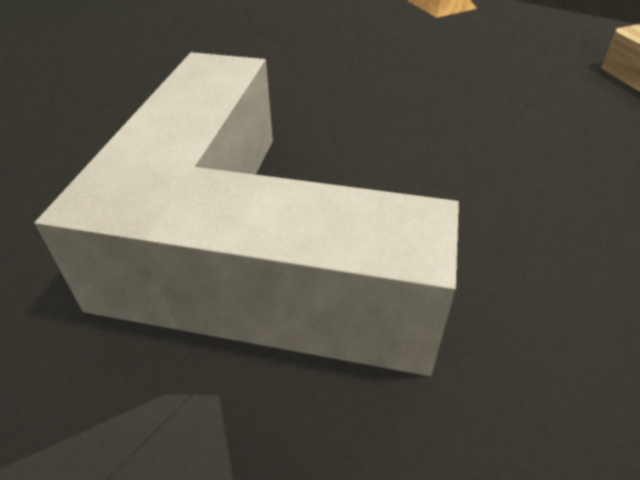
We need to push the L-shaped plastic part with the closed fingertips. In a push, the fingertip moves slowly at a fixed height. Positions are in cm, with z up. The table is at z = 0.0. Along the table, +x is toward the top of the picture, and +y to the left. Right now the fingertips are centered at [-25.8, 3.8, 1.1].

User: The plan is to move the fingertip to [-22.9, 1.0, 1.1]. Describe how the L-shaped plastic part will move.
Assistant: It slides, and turns counterclockwise by about 10° (seen from above).

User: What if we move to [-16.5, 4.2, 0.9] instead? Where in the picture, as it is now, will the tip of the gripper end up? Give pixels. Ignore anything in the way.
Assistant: [230, 156]

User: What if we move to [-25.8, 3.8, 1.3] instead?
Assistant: [191, 398]

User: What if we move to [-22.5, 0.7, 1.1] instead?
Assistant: [337, 283]
